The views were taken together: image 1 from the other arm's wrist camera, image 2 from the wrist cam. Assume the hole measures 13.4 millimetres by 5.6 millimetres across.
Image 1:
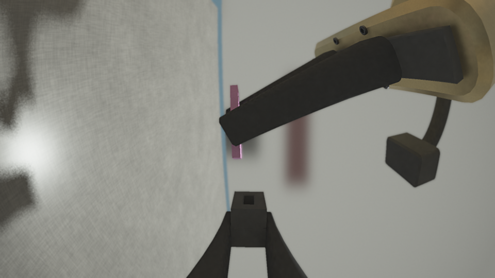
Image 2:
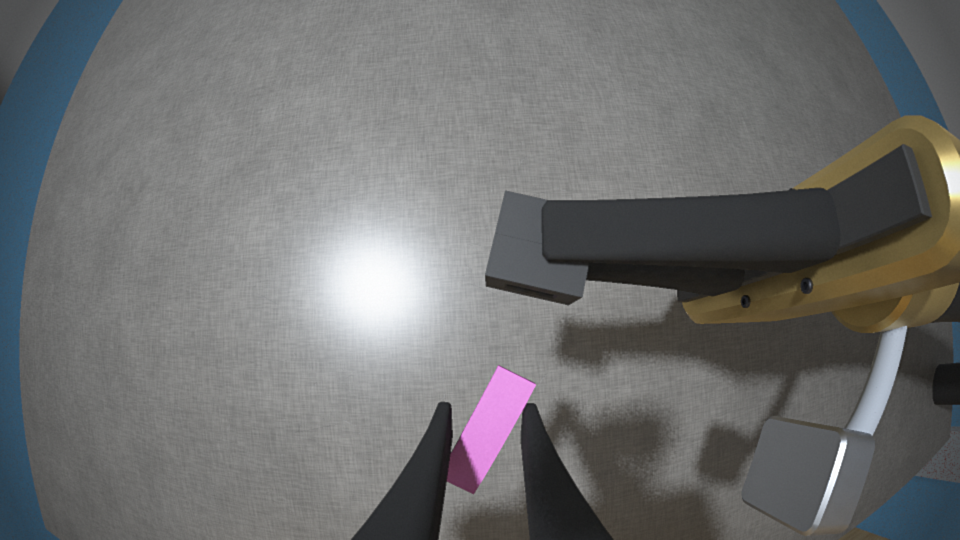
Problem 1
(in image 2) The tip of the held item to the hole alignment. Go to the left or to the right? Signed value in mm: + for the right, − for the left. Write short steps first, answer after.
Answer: Tip at [517, 374], hole at [530, 291]
Gap along the axis ≈ 23.4 mm
Pushed straight in, it lands at [534, 296]
Its miss has a component of 5.2 px to the right
Scale that way ≈ 3.5 px/mm
Offset = 5.2 / 3.5 = 1.5 mm
Final answer: -1.5
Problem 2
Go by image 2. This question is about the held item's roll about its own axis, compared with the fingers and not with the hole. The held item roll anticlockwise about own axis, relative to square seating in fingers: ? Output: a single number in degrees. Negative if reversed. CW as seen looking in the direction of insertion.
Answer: 2
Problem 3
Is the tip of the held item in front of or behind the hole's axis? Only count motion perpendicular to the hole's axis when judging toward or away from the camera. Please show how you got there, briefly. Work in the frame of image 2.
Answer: Image 2: tip at [517, 374], hole at [530, 291]
Image 1: tip at [237, 158], hole at [248, 199]
Let g be the gap along the axis, d the offset away from image 2's camera, and s the offset to the right in image 2
s ≈ 1.5 mm
In image 2 it looks 24.1 mm out along the axis: 0.99 g + 0.17 d = 24.1
In image 1 it looks -6.4 mm across the axis (right is positive): -1.0 d + 0.08 s = -6.4
Solving: g = 23.2 mm, d = 6.5 mm
Final answer: Behind
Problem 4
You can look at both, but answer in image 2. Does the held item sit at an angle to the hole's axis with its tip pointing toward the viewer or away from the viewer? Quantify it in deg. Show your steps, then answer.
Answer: If it were straight, the held item would be seen about 93° from end-on
It's seen about 95° from end-on
Its rear end leans 95 - 93 = 2° away from the viewer, so its tip points toward the viewer
Final answer: Toward, 2°
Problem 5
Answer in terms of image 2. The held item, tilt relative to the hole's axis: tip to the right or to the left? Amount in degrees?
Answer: Right, 14°
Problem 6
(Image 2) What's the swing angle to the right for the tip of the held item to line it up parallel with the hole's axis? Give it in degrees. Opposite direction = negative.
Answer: -14
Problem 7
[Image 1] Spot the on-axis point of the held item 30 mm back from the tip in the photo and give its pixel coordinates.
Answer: [235, 103]
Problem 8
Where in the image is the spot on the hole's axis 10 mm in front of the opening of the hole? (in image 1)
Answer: [249, 182]
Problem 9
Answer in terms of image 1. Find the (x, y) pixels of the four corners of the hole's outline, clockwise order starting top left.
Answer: [244, 194], [253, 194], [254, 204], [243, 203]
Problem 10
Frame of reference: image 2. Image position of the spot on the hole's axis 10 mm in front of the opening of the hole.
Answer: [522, 326]
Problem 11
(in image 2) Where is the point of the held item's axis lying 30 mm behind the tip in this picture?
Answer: [469, 461]
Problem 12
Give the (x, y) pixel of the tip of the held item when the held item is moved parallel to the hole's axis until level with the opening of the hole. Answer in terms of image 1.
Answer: [237, 200]
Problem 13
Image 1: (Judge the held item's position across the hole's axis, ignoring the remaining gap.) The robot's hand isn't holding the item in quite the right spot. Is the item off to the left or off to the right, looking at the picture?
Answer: It's off to the left.
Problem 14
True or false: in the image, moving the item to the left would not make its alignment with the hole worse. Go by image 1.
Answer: False
